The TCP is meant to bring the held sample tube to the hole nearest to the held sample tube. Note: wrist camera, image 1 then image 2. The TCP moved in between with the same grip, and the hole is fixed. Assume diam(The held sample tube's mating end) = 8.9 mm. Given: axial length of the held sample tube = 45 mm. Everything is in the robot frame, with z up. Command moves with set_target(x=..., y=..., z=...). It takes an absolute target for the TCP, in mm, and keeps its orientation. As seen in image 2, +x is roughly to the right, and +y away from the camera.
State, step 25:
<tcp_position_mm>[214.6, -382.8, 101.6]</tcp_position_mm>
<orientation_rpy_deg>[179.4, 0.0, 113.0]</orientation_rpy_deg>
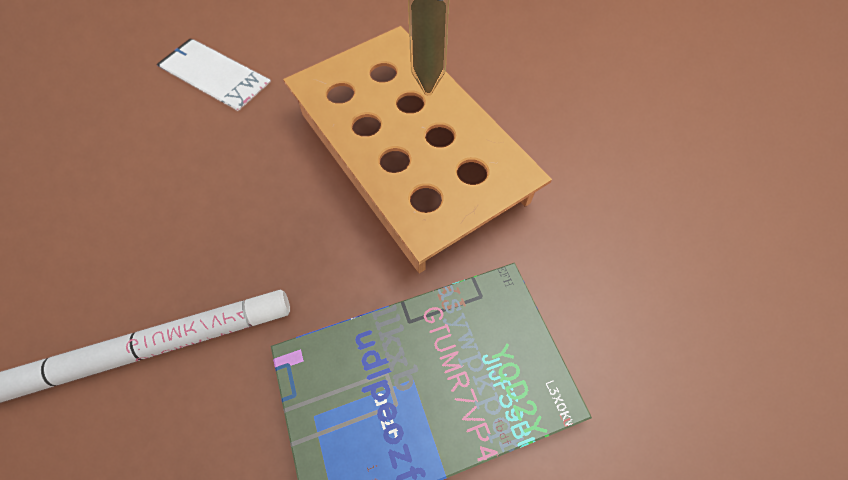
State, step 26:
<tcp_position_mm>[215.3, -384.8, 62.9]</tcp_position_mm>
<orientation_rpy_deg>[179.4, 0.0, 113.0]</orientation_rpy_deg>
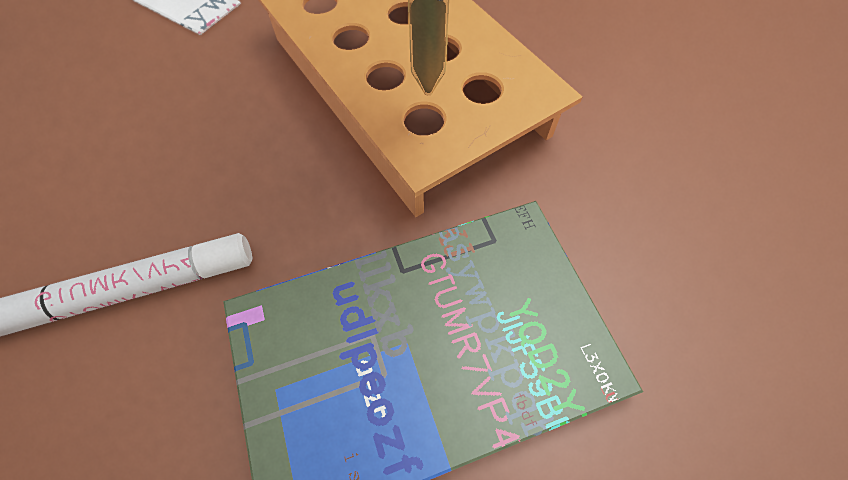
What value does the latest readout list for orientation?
[179.4, 0.0, 113.0]
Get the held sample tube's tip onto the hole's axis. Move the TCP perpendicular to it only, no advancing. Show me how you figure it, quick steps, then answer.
Now at [215.3, -384.8, 62.9]
Move by [-1.1, -0.4, 0.0]
x: 215.3 - 1.1 = 214.2
y: -384.8 - 0.4 = -385.2
z: 62.9 + 0.0 = 62.9
Final answer: set_target(x=214.2, y=-385.2, z=62.9)
